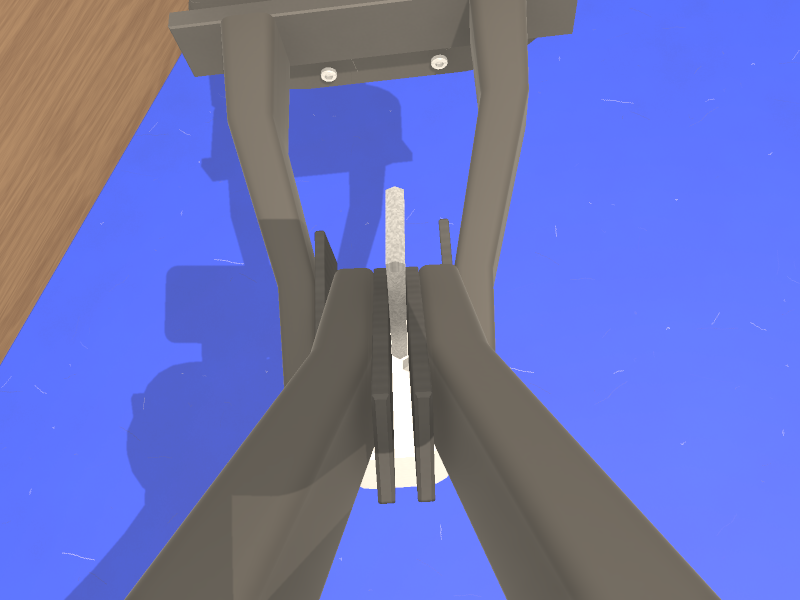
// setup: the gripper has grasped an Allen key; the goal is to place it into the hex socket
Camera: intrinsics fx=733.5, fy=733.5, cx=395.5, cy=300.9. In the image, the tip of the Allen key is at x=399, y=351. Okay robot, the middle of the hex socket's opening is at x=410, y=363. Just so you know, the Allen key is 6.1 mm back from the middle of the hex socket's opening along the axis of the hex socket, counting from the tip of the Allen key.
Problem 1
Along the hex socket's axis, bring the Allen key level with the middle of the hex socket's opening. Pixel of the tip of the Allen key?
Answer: x=403, y=364

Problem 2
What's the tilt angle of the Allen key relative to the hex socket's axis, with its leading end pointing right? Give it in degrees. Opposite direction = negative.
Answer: -5

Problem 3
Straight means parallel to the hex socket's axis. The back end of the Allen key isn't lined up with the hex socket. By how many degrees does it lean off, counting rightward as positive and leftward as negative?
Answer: +5°

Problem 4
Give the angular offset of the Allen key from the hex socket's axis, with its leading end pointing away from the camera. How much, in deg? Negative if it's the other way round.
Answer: 1

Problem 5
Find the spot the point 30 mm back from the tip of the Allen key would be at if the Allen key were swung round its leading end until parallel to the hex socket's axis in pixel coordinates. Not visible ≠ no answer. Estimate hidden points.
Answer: x=379, y=273

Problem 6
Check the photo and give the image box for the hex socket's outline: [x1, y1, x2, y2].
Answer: [402, 355, 418, 371]

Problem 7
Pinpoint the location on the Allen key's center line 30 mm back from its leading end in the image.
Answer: x=396, y=273
